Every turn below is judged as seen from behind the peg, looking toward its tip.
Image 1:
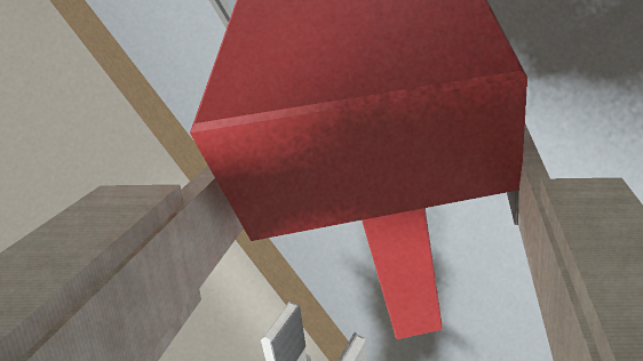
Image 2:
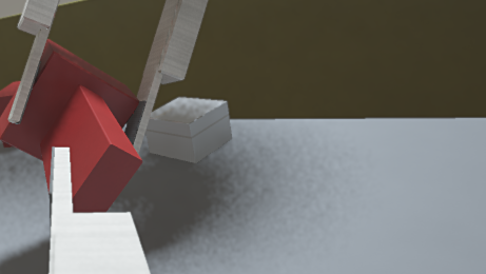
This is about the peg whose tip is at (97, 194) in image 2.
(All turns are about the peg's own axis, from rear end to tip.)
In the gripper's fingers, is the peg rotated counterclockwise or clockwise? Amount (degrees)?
Counterclockwise, 10 deg

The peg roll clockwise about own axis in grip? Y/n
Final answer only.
No
